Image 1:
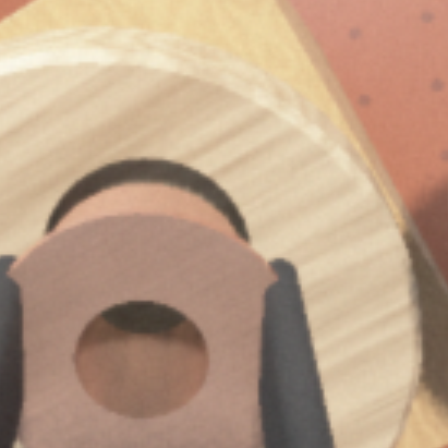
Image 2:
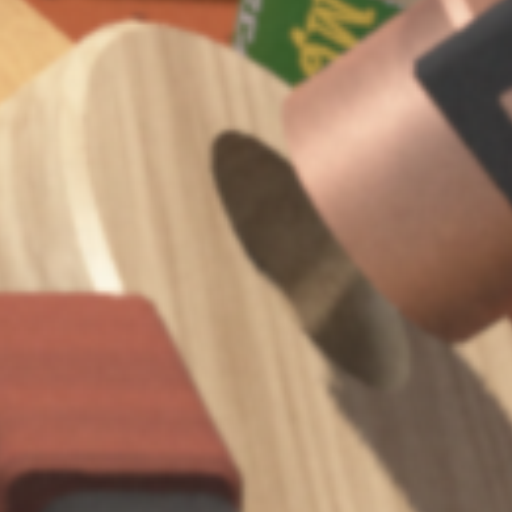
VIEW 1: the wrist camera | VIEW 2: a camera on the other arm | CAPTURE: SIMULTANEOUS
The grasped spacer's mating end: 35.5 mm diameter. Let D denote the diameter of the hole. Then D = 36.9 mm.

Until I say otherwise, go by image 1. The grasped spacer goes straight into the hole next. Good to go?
Yes. It's lined up and straight, so slide it straight in.
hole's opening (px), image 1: [146, 256]
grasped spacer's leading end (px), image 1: [144, 281]
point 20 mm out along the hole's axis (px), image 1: [143, 308]
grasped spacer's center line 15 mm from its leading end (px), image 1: [143, 323]
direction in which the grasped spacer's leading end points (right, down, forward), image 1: [0.03, -0.42, 0.91]
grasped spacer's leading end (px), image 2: [378, 216]
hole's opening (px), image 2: [311, 258]
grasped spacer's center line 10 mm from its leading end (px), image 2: [449, 168]
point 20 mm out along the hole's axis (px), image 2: [451, 164]
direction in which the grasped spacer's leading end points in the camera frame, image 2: [-0.69, 0.53, 0.50]
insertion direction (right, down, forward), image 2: [-0.68, 0.53, 0.50]
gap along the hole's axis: 10 mm
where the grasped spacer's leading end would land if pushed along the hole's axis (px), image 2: [313, 260]
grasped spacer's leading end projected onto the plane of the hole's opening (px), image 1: [146, 257]
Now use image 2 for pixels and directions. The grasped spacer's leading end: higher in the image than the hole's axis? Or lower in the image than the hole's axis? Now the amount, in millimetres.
0 mm
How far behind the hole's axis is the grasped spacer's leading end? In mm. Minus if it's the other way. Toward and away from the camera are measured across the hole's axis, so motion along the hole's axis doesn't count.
0
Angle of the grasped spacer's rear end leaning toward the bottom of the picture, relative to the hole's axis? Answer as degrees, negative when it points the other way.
0
